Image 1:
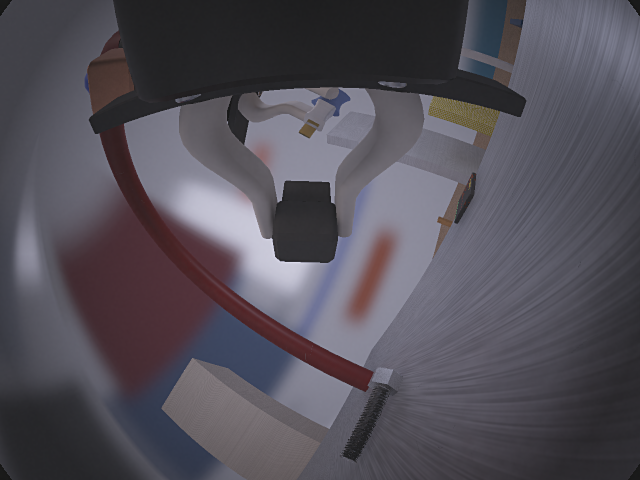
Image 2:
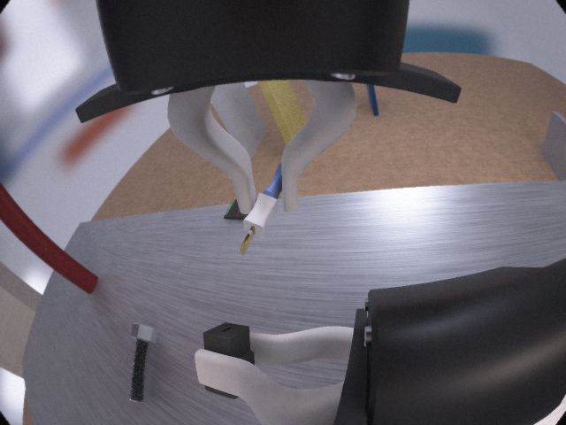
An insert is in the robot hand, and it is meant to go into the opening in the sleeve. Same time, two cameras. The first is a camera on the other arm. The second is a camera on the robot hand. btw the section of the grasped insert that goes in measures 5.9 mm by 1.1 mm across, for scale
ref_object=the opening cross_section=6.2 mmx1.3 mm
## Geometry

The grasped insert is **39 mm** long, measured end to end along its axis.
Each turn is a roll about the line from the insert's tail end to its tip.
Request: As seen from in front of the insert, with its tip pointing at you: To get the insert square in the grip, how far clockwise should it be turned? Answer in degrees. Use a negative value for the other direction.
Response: -5

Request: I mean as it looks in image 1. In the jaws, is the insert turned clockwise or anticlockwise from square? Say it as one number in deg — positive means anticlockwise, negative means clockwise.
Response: -5

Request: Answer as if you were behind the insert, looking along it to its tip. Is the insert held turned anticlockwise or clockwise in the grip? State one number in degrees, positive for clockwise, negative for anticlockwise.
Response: -5
